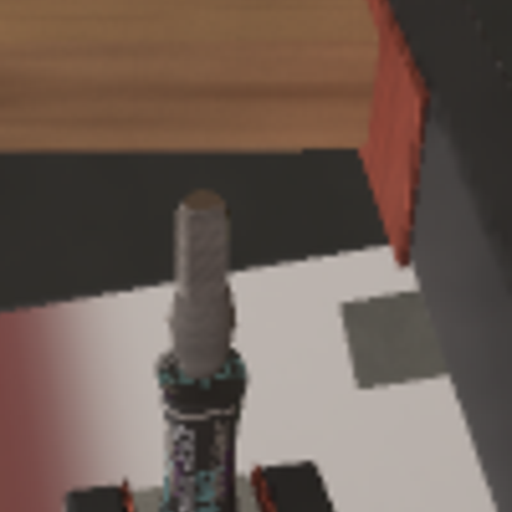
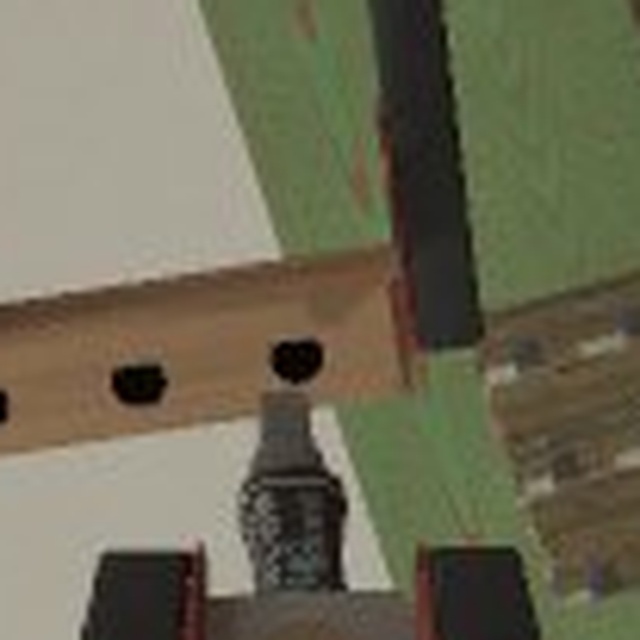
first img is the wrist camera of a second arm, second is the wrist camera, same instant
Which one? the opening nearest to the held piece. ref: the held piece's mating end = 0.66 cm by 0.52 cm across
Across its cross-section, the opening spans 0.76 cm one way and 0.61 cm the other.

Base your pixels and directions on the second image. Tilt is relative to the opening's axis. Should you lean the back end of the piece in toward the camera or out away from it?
toward
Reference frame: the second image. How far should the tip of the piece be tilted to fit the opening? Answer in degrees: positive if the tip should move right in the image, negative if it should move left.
+3°
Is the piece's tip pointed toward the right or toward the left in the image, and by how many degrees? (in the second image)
Toward the left, 3°
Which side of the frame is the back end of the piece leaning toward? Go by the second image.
Right
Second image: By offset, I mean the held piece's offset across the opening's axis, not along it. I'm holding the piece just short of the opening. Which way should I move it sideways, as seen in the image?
Right.
